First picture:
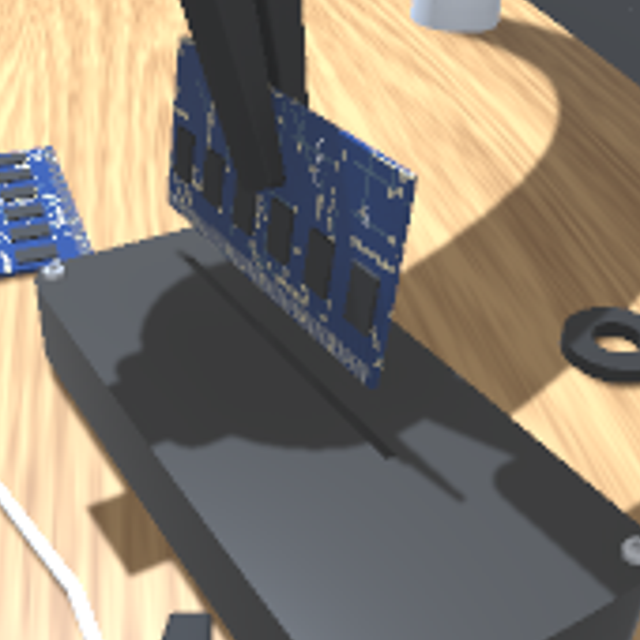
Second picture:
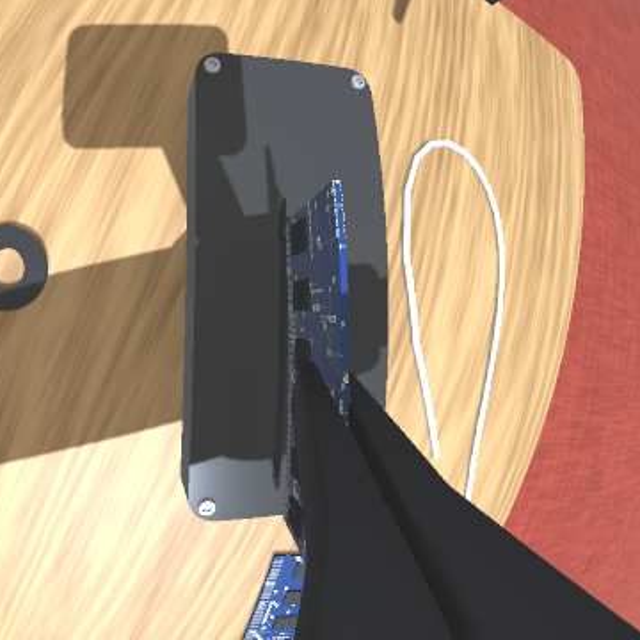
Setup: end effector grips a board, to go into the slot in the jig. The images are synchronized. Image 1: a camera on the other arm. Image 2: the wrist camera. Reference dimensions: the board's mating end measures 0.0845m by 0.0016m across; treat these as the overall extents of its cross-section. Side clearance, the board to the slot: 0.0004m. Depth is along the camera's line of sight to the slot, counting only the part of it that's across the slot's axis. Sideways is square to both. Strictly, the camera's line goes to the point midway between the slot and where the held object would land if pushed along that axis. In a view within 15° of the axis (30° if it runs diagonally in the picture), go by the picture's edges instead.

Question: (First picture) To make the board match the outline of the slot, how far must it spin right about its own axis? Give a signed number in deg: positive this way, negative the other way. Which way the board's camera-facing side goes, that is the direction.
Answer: -1

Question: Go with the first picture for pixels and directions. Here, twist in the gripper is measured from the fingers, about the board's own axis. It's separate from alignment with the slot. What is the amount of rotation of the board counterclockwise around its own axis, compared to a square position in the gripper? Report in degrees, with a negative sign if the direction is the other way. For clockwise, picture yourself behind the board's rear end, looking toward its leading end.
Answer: 0

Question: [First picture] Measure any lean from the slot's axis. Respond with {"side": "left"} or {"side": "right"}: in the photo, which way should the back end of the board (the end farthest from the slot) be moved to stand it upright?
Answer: {"side": "left"}

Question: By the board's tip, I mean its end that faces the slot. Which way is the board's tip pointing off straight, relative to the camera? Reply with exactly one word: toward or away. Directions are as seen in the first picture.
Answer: toward

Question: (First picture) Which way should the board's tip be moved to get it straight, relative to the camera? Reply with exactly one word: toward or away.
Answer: away

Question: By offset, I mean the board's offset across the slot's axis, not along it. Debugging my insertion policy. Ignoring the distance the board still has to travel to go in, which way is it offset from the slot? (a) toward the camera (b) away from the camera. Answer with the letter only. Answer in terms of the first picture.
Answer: b
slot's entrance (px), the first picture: [275, 343]
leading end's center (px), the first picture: [257, 282]
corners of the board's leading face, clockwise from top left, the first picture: [170, 206], [176, 205], [370, 382], [363, 384]
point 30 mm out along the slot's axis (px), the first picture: [274, 215]
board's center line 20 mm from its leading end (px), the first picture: [267, 196]
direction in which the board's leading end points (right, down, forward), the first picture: [-0.07, 0.89, 0.46]
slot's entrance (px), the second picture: [283, 341]
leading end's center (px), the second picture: [291, 377]
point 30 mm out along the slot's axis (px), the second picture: [326, 352]
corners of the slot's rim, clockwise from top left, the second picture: [278, 201], [286, 201], [280, 473], [272, 474]
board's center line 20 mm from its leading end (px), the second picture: [311, 389]
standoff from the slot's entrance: 9.9 mm
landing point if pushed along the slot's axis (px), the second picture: [279, 371]
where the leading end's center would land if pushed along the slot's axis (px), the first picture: [257, 321]
